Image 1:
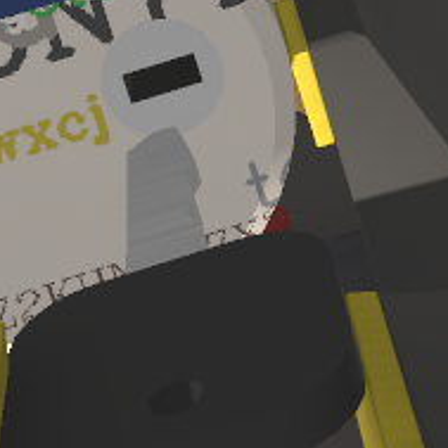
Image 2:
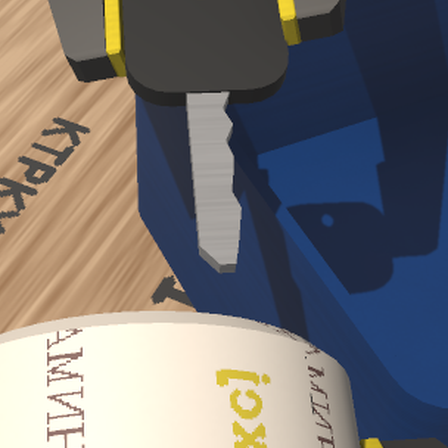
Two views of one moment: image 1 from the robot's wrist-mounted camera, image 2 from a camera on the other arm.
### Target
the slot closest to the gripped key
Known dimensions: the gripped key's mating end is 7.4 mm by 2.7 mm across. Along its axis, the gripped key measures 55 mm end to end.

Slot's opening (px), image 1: (162, 78)
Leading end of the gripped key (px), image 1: (167, 141)
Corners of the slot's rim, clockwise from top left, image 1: (121, 74), (193, 52), (203, 81), (131, 103)
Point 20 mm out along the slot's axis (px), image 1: (166, 150)
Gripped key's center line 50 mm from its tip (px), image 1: (183, 424)
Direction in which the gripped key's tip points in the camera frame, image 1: [-0.09, -0.19, 0.98]
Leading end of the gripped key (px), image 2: (227, 268)
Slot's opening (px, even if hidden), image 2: (238, 389)
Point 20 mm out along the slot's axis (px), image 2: (224, 253)
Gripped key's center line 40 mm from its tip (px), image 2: (204, 42)
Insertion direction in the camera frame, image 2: [0.07, 0.86, -0.51]
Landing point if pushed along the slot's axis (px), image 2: (239, 389)
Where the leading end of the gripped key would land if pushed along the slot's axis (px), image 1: (164, 79)

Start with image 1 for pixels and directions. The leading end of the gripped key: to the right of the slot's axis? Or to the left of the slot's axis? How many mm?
Right, 0.2 mm

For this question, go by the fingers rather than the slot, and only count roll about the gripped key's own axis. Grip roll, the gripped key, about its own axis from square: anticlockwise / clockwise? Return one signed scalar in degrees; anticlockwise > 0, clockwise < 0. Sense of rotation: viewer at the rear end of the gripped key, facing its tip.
14.1
